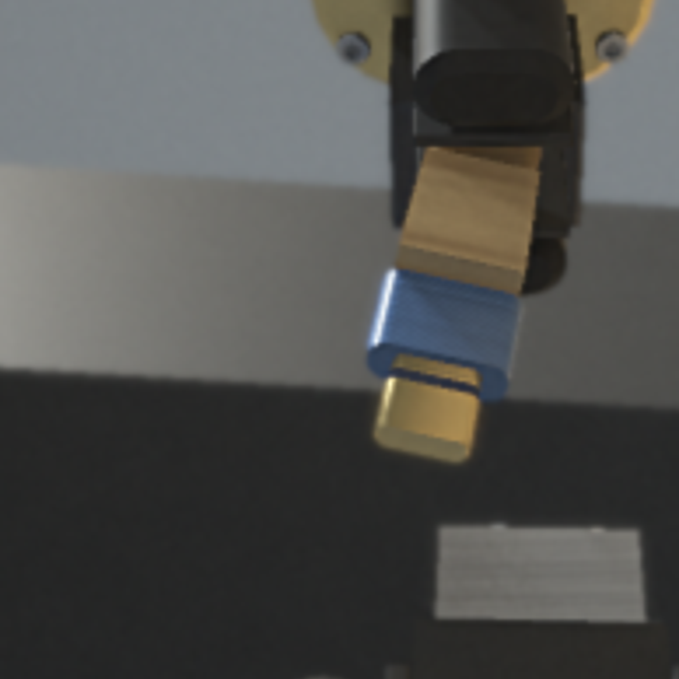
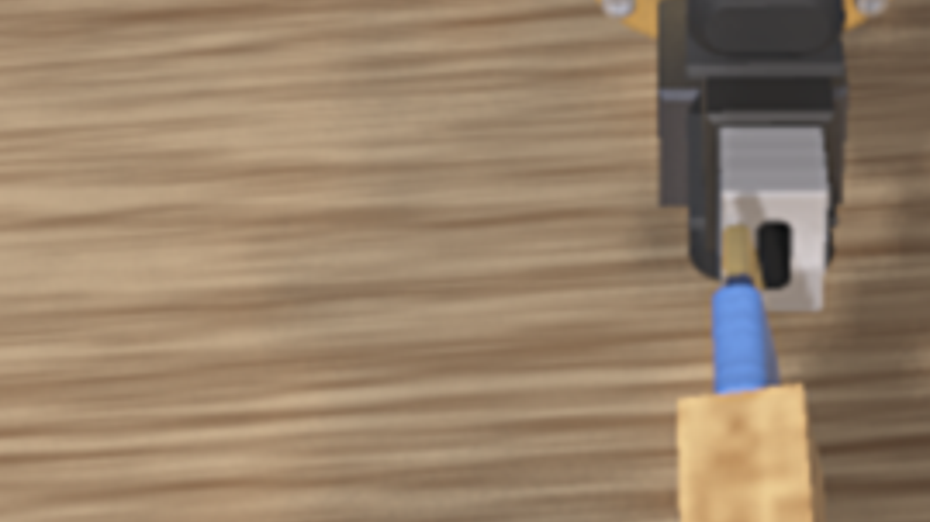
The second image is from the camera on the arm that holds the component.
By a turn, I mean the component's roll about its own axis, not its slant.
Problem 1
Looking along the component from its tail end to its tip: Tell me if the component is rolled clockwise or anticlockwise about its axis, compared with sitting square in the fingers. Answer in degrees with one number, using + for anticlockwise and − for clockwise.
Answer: 10
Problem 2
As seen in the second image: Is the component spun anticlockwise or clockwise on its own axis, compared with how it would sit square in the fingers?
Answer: anticlockwise
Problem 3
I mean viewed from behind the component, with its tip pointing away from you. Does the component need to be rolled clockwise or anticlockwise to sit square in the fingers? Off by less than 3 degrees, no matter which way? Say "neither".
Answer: clockwise
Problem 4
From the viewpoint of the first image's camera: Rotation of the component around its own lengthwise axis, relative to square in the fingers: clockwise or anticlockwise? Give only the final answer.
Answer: clockwise
